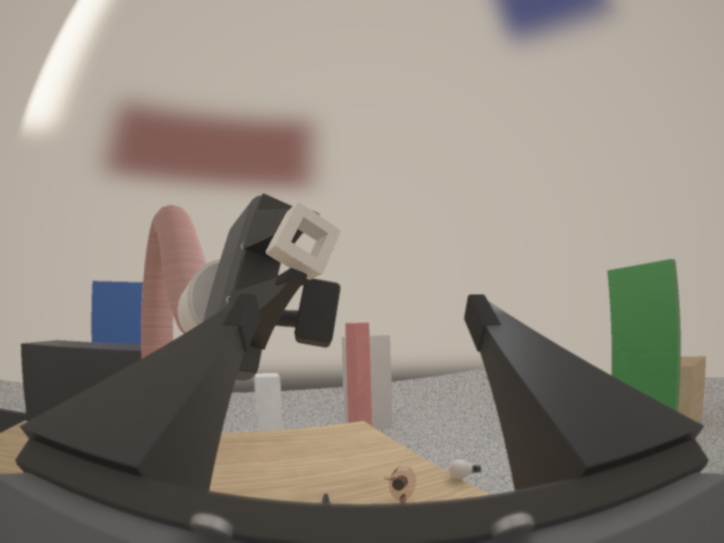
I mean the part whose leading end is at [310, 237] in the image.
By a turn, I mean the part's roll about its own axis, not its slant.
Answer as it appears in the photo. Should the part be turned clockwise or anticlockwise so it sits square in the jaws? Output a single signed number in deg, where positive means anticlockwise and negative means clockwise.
12

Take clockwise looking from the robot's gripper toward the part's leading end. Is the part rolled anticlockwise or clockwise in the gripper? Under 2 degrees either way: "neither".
anticlockwise

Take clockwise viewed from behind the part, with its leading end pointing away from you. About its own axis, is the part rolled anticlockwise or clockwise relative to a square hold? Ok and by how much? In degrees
12 degrees anticlockwise

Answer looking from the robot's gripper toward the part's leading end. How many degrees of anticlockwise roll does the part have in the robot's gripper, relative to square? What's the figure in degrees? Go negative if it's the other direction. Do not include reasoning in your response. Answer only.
12
